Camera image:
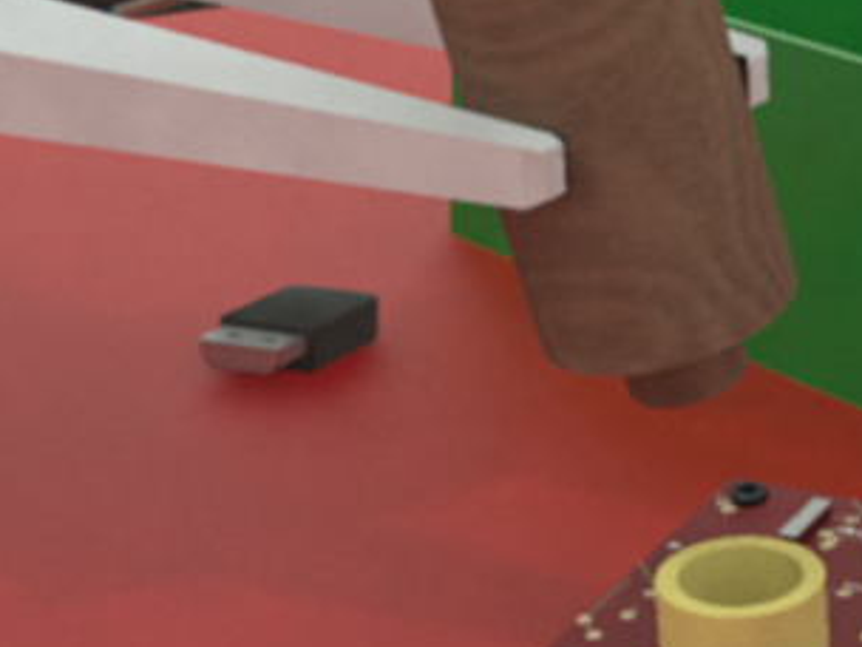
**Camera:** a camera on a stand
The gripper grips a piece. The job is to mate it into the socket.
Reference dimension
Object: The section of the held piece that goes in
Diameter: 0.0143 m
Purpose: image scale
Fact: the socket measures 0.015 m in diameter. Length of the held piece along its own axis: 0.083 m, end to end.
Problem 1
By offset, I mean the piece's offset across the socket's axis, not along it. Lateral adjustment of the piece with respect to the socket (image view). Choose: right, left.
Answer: Right

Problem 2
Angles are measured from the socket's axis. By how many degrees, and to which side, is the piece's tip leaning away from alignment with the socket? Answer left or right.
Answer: 12 degrees, right

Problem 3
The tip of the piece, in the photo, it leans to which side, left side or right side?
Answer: right

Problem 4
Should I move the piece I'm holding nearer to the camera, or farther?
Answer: I should move it nearer.

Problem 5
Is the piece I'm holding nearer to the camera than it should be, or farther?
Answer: It's farther than it should be.
